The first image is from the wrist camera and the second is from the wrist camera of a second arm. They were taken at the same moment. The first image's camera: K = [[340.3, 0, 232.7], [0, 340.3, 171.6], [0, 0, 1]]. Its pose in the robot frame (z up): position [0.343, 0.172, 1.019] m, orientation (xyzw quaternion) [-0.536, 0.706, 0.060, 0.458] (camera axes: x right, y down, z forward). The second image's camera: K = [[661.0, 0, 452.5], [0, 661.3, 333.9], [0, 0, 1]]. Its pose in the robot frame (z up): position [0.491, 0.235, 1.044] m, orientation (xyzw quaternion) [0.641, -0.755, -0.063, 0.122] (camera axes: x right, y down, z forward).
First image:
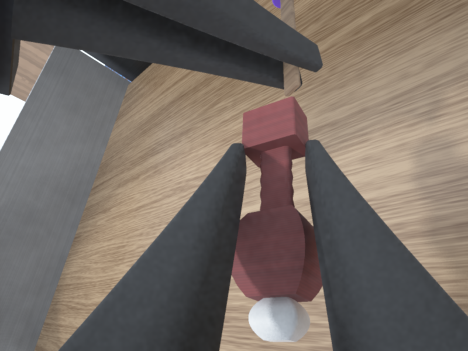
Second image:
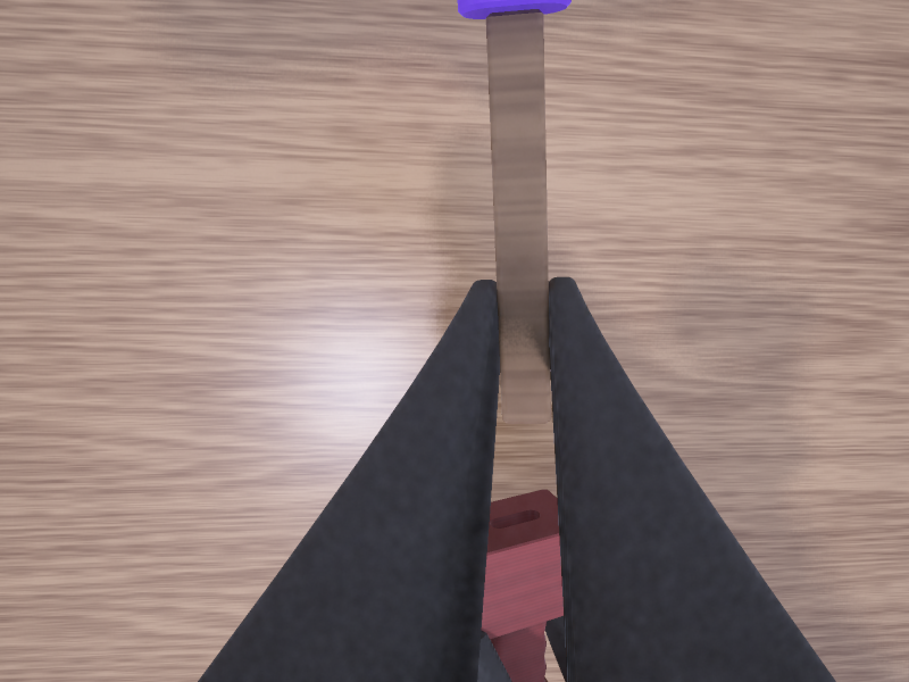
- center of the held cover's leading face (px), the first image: [275, 115]
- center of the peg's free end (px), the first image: [292, 90]
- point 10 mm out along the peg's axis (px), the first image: [293, 110]
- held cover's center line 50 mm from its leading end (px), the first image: [277, 252]
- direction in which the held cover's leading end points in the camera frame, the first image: [0.04, -0.87, 0.50]
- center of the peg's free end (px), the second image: [526, 422]
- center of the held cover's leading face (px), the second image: [515, 519]
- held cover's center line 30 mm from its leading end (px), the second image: [517, 665]
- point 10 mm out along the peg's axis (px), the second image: [528, 475]
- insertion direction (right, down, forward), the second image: [-0.06, -0.96, -0.27]
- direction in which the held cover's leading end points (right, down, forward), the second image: [-0.04, -0.96, -0.29]
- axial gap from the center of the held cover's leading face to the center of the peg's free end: 14.2 mm
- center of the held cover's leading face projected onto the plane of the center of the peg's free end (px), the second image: [512, 440]
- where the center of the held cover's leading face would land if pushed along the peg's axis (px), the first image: [274, 86]

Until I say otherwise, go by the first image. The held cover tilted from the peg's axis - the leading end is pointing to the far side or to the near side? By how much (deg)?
near side, 1.4°

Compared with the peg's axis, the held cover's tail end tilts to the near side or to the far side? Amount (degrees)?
far side, 1.4°

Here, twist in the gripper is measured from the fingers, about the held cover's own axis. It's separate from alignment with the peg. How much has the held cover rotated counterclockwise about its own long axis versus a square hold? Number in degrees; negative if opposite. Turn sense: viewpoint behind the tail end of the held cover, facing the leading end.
22.6

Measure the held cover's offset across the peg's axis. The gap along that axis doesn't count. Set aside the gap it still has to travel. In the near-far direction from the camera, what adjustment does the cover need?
Move it farther from the camera.

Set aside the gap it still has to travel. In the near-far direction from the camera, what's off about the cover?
It's too near the camera.

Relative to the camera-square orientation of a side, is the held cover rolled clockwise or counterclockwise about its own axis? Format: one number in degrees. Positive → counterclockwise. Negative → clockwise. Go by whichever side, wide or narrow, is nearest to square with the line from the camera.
23.8

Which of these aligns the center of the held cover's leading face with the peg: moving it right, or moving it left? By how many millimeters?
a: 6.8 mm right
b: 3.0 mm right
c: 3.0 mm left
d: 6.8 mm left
a

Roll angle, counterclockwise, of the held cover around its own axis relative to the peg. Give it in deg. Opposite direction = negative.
-28.4

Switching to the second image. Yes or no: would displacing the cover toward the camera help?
No

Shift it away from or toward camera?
Away
